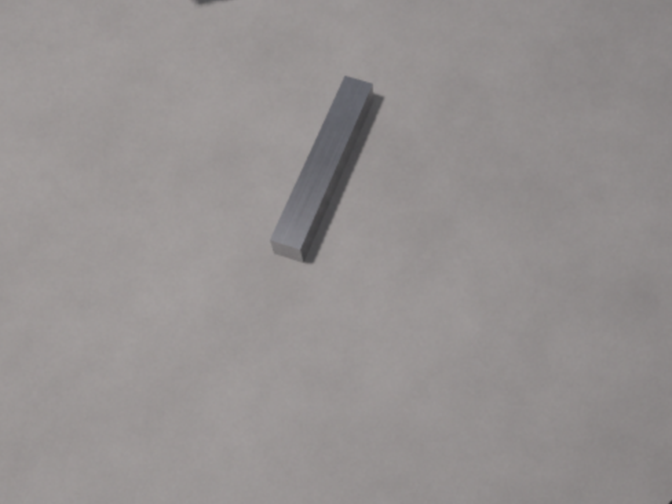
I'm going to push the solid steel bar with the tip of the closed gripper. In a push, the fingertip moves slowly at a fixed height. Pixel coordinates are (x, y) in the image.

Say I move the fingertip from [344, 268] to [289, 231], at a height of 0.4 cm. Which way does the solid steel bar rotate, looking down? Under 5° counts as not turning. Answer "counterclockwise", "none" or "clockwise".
clockwise
